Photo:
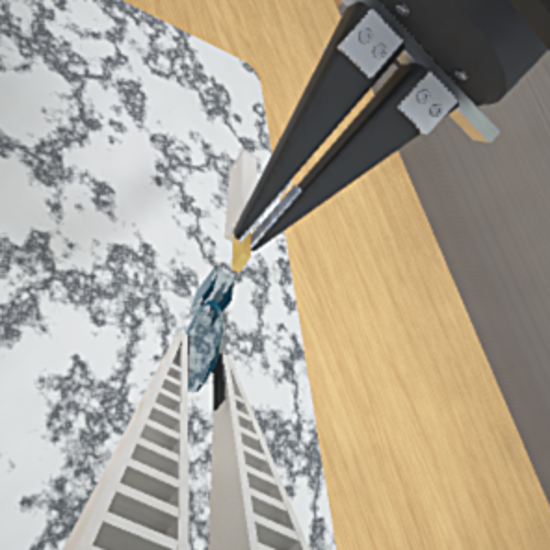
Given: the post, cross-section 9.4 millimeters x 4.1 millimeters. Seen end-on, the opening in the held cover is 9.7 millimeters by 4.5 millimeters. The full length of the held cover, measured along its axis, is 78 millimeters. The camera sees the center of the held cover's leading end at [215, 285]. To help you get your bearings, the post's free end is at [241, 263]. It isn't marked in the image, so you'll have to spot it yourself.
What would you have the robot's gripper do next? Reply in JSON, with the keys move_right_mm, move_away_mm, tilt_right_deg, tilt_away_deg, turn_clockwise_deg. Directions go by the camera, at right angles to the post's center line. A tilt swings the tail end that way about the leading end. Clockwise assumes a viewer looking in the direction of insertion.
{"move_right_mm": 10.6, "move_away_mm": -6.2, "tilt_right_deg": 2, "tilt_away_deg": 10, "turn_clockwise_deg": -3}
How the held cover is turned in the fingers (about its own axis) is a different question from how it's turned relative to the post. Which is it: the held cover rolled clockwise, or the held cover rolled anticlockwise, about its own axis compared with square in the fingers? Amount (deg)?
3 degrees clockwise
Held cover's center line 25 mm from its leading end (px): [209, 309]
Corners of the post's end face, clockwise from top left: [243, 252], [250, 257], [239, 273], [231, 268]
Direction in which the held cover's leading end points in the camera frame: [0.10, -0.40, 0.91]
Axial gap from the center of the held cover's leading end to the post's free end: 9.8 mm
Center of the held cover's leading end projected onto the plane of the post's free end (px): [216, 273]
